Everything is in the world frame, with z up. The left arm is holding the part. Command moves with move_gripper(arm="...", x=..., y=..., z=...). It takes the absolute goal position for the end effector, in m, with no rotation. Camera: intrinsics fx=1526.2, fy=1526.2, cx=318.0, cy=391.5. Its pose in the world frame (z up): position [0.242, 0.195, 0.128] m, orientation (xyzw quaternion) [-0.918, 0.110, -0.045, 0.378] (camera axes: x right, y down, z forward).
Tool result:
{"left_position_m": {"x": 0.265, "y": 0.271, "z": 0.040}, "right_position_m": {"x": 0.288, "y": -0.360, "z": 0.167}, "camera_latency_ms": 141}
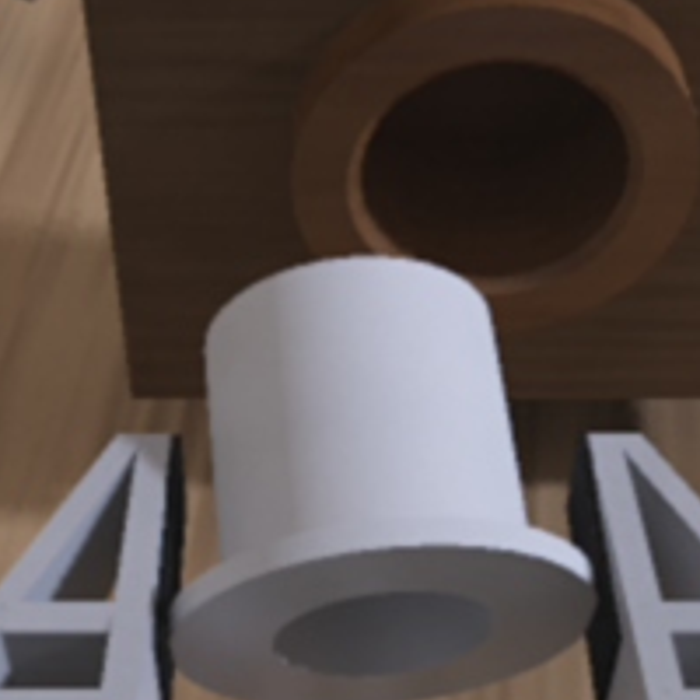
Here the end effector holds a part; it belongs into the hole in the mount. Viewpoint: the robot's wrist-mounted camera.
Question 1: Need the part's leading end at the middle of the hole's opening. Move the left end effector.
move_gripper(arm="left", x=0.281, y=0.283, z=0.044)
